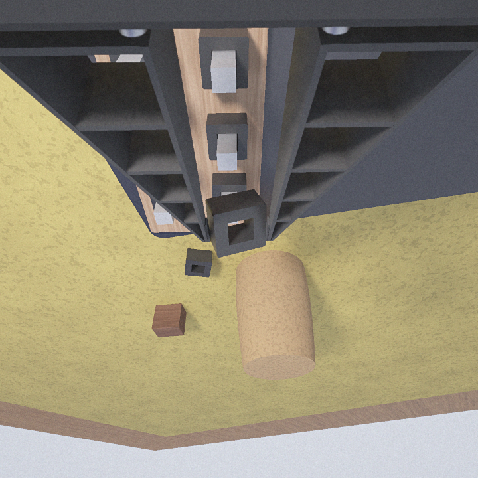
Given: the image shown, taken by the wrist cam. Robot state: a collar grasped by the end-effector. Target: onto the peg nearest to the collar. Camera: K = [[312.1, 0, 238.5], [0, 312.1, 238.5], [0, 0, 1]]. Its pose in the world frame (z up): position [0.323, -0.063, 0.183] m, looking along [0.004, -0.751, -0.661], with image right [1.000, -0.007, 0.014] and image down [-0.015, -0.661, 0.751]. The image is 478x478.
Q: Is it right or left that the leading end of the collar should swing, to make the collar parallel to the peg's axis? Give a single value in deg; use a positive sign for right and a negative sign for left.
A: 18
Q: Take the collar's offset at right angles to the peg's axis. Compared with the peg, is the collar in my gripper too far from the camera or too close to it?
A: It's too far from the camera.
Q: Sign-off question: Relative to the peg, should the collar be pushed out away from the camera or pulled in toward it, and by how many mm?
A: In toward the camera, 2 mm
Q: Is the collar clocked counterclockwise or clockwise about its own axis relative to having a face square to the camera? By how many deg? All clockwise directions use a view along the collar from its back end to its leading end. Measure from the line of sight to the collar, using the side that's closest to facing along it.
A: clockwise, 21°
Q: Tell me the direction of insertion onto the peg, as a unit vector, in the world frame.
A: [0.00, 0.00, -1.00]
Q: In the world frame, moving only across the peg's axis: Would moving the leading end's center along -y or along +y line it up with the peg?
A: +y
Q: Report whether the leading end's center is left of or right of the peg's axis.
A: right
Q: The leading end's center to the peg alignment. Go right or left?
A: left
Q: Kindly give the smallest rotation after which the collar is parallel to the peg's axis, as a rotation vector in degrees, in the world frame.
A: [10, -18, 0]
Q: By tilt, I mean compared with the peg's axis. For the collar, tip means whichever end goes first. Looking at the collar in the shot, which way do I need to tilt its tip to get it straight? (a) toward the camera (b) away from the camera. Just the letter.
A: a
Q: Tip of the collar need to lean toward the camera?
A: Yes
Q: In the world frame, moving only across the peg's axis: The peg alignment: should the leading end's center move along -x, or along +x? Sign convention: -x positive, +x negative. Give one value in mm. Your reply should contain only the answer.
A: 3
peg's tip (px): [227, 162]
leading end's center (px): [231, 215]
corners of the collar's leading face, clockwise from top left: [204, 198], [255, 188], [255, 229], [209, 240]
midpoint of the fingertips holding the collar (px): [237, 237]
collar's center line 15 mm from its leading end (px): [240, 230]
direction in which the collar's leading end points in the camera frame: [-0.32, -0.59, 0.74]
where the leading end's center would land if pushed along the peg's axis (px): [231, 164]
